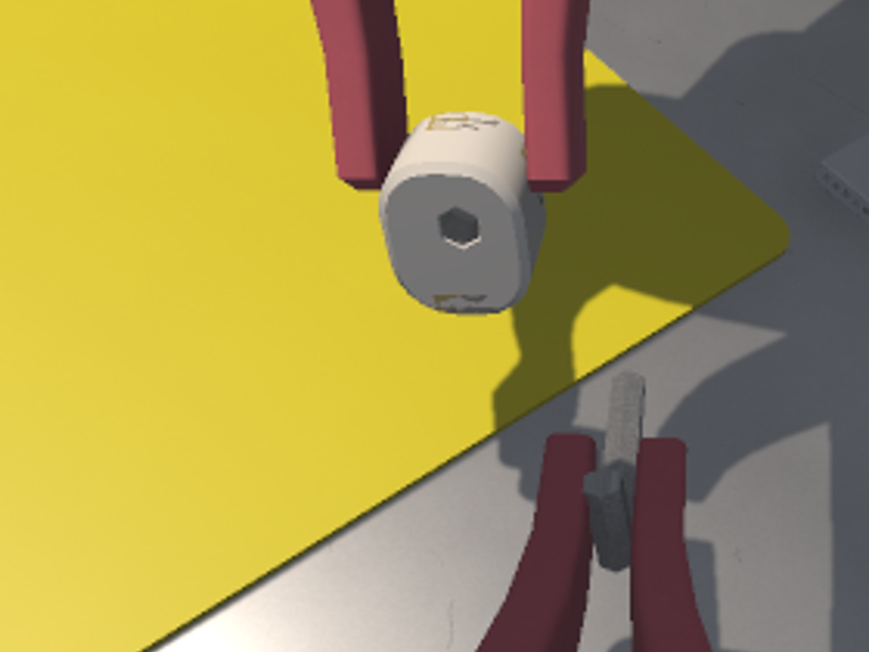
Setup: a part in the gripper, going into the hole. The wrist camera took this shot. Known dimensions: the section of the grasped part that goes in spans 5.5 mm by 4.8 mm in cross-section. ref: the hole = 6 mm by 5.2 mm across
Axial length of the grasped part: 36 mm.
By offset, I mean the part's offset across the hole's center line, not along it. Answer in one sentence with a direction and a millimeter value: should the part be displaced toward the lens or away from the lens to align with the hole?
It should be displaced 18.0 mm toward the lens.

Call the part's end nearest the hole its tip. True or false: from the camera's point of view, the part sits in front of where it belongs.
False

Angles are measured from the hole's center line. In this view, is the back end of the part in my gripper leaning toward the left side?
No

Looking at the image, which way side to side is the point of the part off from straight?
Left

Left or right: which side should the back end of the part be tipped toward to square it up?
Left

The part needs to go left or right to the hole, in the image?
Left

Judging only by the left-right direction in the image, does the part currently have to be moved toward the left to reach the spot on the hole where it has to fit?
Yes
